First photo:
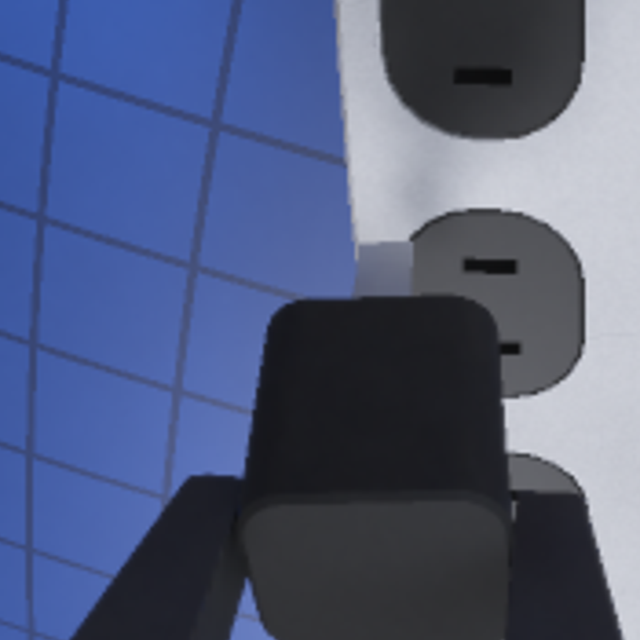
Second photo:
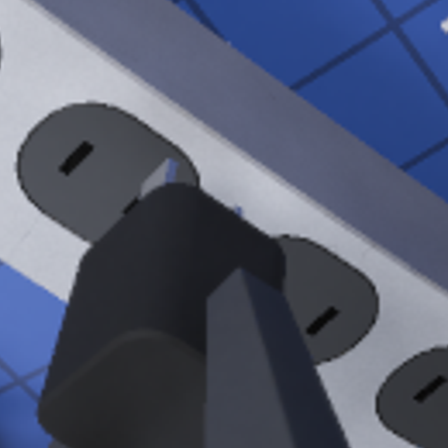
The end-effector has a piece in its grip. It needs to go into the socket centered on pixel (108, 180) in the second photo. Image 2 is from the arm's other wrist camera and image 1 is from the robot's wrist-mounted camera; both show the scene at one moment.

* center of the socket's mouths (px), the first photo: (492, 308)
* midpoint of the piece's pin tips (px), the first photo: (391, 289)
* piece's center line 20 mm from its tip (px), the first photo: (386, 398)
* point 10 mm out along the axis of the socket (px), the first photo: (485, 354)
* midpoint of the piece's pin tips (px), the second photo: (193, 195)
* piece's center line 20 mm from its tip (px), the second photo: (178, 280)
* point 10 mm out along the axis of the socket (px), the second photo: (104, 215)
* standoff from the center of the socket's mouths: 9 mm
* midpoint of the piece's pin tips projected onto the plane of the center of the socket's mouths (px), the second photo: (194, 164)
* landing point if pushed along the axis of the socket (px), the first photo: (402, 249)
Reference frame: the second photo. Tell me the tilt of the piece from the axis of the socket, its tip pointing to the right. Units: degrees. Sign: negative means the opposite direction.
6
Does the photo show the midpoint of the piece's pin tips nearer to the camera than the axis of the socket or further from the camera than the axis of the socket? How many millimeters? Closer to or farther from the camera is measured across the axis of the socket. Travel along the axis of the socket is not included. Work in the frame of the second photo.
nearer, 4 mm
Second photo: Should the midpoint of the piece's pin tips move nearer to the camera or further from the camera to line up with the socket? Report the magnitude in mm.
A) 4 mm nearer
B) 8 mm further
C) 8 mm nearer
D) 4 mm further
D
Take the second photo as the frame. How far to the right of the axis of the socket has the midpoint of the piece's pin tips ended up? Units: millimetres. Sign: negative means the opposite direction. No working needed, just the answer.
13
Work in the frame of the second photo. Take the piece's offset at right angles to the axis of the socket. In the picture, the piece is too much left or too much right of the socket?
Too much right
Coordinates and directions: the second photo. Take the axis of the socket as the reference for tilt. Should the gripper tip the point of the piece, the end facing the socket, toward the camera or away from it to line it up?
Away from it
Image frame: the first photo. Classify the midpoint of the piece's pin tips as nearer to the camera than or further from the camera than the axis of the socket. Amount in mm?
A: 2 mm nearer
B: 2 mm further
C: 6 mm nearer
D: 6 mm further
C
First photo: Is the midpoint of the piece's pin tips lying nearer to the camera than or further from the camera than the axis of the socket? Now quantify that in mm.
nearer, 6 mm
